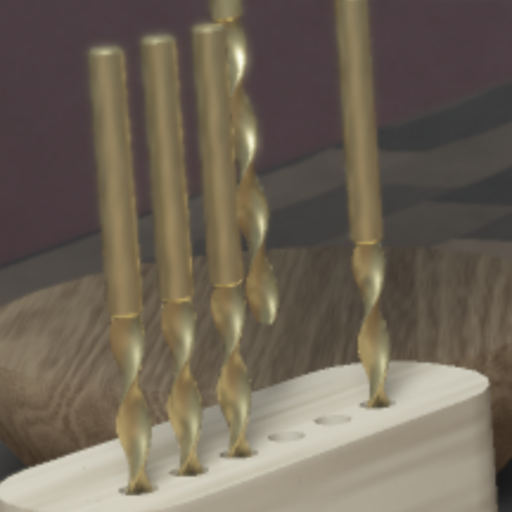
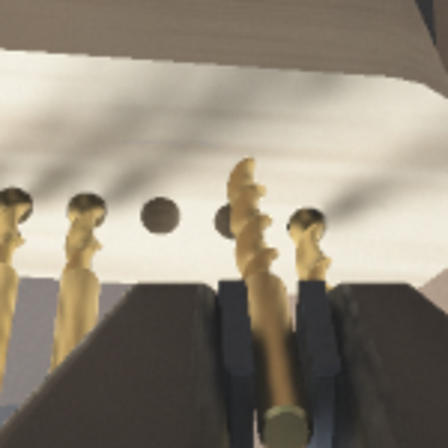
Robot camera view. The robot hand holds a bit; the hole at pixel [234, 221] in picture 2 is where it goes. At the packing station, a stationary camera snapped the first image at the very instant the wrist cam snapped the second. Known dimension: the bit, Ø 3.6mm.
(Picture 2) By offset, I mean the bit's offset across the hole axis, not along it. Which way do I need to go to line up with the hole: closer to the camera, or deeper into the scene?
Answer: Deeper into the scene.

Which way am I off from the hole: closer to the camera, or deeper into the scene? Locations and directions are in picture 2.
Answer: Closer to the camera.

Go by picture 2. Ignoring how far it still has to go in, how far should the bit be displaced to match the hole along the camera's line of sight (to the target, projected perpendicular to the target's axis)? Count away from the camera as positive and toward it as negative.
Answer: +8.5 mm

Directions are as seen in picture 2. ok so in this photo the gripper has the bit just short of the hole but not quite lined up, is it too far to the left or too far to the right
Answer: too far to the right

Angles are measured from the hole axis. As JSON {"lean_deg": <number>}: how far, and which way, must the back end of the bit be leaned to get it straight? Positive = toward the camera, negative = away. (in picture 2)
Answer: {"lean_deg": -4.4}
